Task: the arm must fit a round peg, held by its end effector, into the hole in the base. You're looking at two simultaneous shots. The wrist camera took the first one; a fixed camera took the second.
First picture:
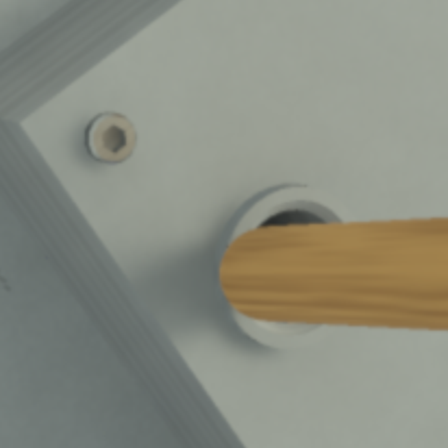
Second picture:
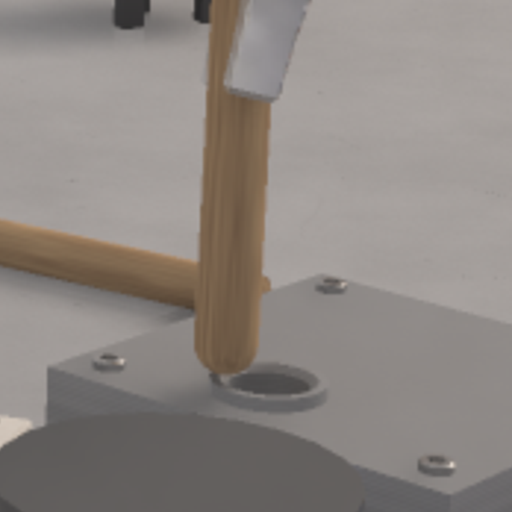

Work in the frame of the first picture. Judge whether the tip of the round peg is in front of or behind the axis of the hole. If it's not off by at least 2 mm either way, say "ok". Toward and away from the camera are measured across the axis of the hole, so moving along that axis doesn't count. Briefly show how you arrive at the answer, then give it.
The first picture: leading end at (243, 274), hole at (296, 268)
The second picture: leading end at (224, 374), hole at (269, 378)
Let g be the gap along the axis, d the offset away from the first picture's camera, and s the offset downward in the first picture
s ≈ 2.0 mm
In the first picture it looks -4.2 mm out along the axis: 0.52 g + 0.85 d - 0.01 s = -4.2
In the second picture it looks 0.2 mm out along the axis: 0.95 g - 0.01 d - 0.32 s = 0.2
Solving: g = 0.8 mm, d = -5.4 mm
Answer: in front

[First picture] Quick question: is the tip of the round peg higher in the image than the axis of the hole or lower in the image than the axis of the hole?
lower
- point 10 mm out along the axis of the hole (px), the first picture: (355, 288)
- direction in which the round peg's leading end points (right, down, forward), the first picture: [-0.54, 0.00, 0.84]
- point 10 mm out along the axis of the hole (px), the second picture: (273, 302)
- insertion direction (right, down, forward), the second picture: [-0.02, 0.98, 0.21]
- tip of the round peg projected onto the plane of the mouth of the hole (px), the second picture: (224, 380)
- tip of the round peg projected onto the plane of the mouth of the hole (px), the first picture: (239, 272)
